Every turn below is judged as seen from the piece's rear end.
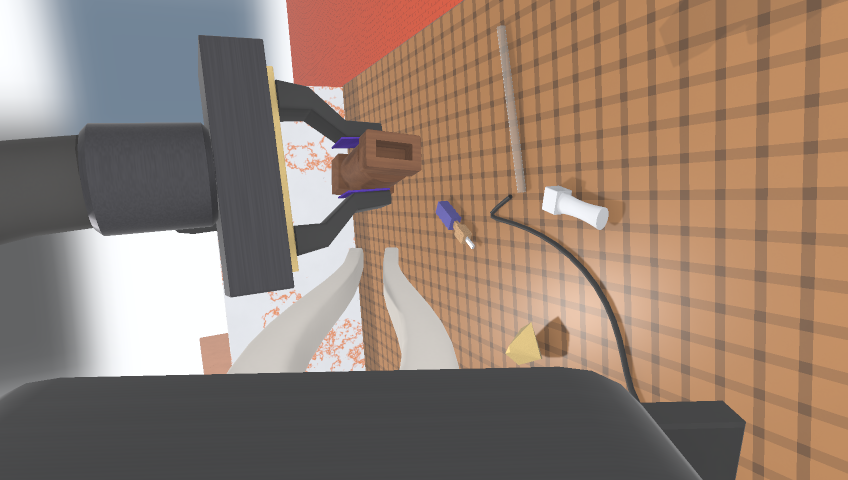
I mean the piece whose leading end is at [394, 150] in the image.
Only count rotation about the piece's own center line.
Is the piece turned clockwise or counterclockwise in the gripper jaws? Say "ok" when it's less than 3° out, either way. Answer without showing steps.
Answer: Counterclockwise

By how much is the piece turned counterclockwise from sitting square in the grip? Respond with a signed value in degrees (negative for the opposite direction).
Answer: +8
